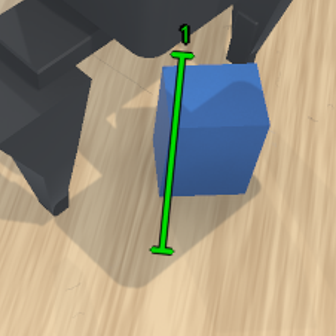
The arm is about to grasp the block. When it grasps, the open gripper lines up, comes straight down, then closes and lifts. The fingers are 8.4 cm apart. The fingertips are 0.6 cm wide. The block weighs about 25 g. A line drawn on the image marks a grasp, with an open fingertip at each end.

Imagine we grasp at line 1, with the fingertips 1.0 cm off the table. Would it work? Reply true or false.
true
